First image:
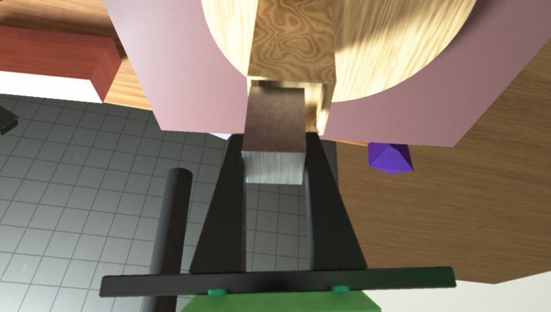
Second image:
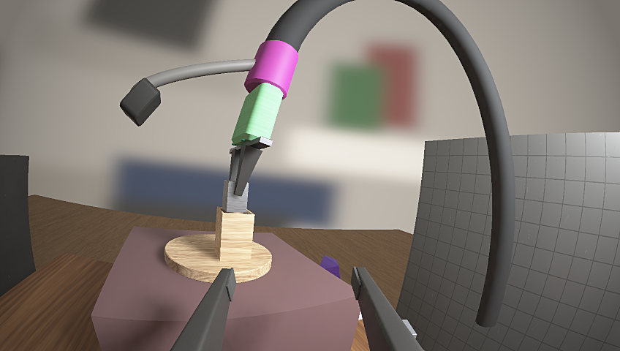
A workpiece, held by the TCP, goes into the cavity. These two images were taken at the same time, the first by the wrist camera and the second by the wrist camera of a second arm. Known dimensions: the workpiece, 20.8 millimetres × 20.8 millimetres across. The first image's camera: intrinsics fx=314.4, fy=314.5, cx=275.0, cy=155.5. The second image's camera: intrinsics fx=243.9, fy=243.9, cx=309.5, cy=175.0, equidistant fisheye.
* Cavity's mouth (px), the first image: [289, 109]
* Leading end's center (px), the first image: [277, 105]
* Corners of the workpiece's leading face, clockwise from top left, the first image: [249, 86], [304, 87], [301, 123], [253, 122]
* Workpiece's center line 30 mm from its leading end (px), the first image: [274, 169]
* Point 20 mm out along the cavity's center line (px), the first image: [287, 149]
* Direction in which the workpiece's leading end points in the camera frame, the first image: [0.04, -0.83, 0.56]
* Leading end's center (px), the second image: [233, 210]
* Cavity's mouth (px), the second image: [235, 210]
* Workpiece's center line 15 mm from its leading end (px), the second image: [234, 196]
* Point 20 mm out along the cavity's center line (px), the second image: [236, 191]
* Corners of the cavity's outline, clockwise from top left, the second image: [220, 207], [243, 208], [250, 213], [225, 212]
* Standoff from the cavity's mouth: 0.001 m
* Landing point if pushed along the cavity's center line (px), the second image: [233, 211]
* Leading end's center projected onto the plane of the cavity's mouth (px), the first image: [277, 104]
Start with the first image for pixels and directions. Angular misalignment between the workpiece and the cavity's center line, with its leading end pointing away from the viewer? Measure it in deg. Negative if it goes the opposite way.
+1
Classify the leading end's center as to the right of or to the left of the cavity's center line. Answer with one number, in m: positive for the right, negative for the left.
-0.005
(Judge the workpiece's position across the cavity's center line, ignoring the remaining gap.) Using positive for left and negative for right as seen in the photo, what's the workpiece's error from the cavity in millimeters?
+5 mm
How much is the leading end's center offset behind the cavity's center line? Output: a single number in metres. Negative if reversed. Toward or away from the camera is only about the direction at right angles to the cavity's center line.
-0.003
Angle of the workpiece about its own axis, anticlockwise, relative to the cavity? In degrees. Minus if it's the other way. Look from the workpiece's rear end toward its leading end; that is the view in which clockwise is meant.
+2
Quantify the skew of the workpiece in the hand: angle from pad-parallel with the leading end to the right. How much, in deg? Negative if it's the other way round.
+4
